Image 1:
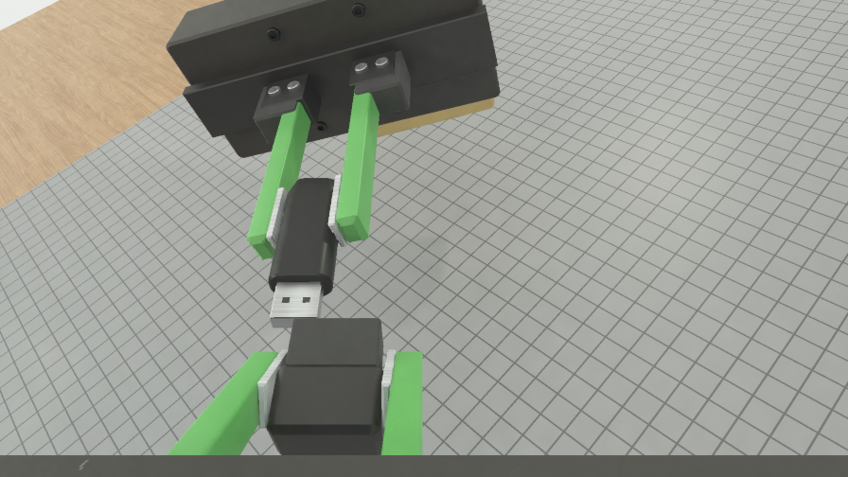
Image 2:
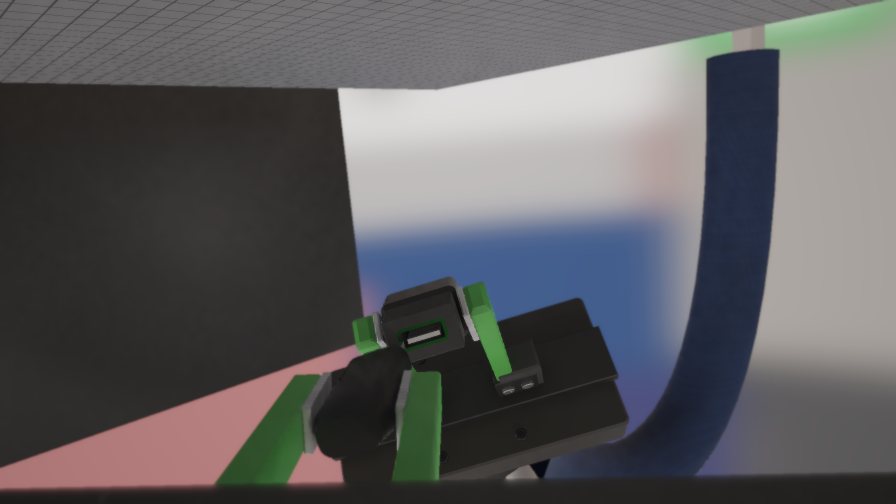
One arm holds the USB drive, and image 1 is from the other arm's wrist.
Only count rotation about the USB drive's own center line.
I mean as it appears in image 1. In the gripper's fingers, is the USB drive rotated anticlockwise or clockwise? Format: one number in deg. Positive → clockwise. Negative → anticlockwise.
17
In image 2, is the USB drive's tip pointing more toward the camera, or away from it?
Away
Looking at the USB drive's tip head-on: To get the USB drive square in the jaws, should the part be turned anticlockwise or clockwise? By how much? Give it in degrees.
Anticlockwise, 17°
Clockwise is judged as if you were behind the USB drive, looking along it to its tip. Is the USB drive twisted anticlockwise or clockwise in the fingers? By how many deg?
Anticlockwise, 17°
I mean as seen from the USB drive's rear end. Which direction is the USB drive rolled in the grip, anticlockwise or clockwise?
Anticlockwise
